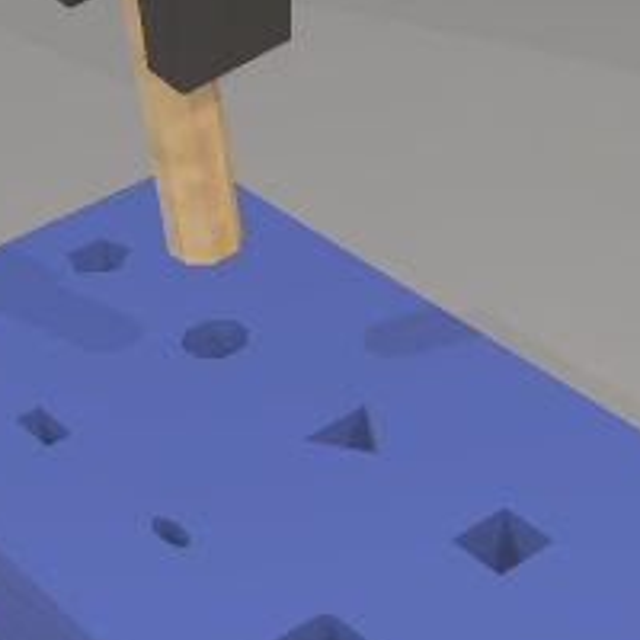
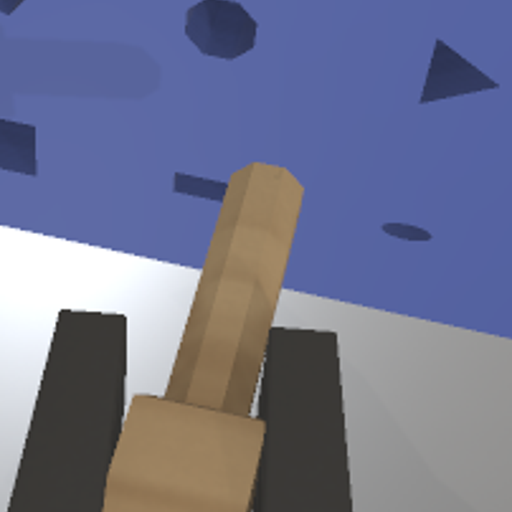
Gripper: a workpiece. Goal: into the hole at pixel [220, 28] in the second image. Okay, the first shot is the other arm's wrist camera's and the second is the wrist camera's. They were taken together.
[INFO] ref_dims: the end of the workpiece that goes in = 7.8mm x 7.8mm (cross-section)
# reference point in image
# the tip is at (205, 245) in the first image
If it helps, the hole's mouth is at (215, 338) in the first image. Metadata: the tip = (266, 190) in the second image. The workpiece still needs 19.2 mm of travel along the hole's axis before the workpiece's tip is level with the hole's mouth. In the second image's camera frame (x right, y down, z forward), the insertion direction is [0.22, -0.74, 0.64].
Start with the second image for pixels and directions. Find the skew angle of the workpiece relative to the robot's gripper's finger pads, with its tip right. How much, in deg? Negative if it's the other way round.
9
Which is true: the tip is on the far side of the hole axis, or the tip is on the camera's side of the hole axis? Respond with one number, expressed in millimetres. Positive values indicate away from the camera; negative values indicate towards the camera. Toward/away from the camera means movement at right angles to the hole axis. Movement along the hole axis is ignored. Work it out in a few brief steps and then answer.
The second image: tip at (266, 190), hole at (220, 28)
The first image: tip at (205, 245), hole at (215, 338)
Let g be the gap along the axis, d the offset away from the second image's camera, and s the offset to the right in the second image
s ≈ 10.1 mm
In the second image it looks 14.2 mm out along the axis: 0.62 g + 0.79 d - 0.04 s = 14.2
In the first image it looks 10.2 mm out along the axis: 0.83 g - 0.22 d - 0.51 s = 10.2
Solving: g = 19.4 mm, d = 3.3 mm
So: 3.3
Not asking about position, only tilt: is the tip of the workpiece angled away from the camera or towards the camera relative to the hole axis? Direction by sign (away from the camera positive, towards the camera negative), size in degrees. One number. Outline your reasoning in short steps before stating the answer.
Tip at (266, 190)
30 mm back along its center line: (205, 411)
If it were straight, that would be at (205, 411)
The difference has a component of 0.0 px away from the camera
At about 6.43 px/mm, that's 0.0 / 6.43 = 0.0 mm
Its rear end leans asin(0.0 / 30) = 0° that way
So: 0
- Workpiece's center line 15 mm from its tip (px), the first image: (184, 119)
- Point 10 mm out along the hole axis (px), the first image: (203, 268)
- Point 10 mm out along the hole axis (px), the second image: (201, 83)
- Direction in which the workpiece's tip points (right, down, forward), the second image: [0.22, -0.74, 0.64]
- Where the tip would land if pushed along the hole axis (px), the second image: (297, 78)
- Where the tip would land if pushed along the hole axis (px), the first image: (229, 387)
